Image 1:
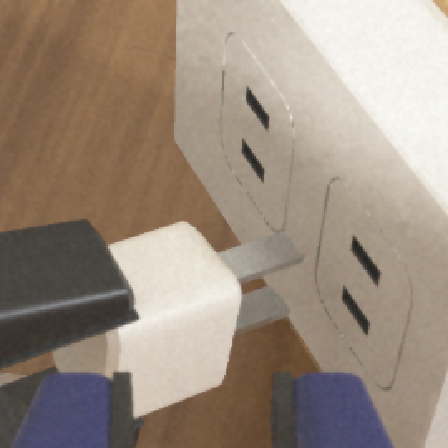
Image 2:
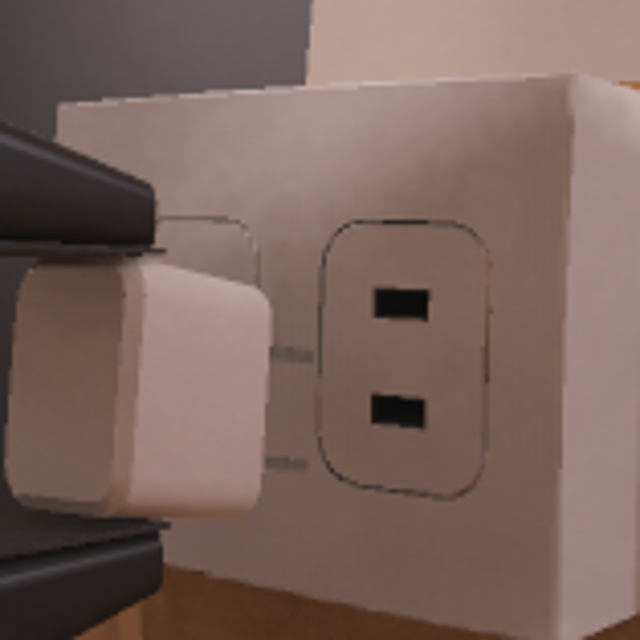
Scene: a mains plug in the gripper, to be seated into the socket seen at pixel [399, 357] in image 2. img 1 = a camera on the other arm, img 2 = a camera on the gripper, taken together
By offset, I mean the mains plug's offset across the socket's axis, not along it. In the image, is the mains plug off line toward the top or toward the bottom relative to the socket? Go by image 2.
Toward the bottom
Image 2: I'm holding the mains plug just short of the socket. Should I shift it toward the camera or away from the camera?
I should shift it toward the camera.
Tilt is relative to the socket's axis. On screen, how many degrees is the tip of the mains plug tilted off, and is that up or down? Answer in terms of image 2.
7°, down
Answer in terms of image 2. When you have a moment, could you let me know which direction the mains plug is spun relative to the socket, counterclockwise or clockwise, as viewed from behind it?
Counterclockwise
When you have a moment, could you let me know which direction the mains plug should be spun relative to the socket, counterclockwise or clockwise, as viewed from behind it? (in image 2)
Clockwise
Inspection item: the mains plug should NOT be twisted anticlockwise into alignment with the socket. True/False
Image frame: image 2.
True
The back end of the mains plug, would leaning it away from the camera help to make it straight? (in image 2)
Yes
